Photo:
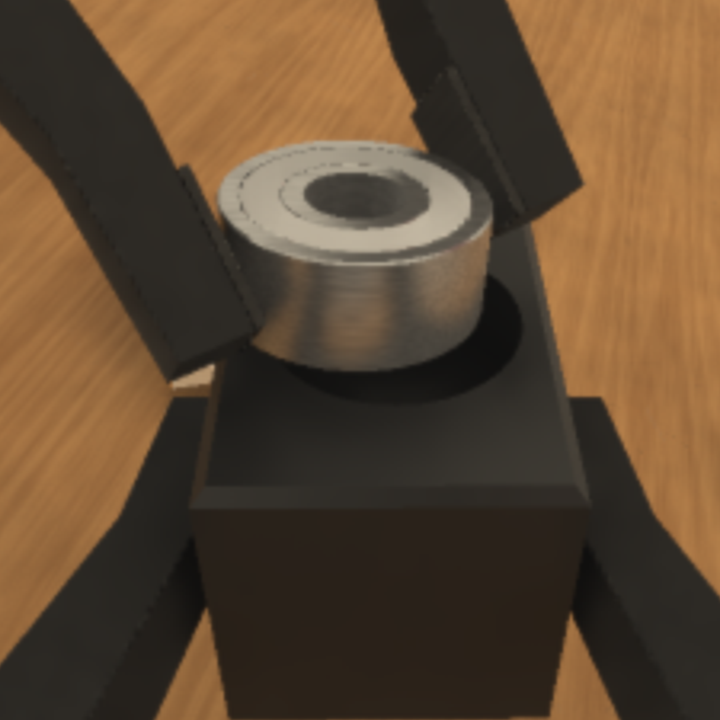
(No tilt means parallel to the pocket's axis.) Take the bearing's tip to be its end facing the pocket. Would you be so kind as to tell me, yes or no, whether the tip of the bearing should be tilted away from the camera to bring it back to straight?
Yes
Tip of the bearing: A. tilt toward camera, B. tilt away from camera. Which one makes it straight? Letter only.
B
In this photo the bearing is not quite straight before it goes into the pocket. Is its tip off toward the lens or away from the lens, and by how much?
Toward the lens, 5°
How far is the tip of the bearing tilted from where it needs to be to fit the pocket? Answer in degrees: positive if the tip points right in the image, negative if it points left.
-3°
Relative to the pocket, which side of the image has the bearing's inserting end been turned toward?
Left
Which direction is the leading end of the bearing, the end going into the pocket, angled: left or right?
left
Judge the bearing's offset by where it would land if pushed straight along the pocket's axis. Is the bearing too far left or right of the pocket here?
left
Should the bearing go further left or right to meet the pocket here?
right
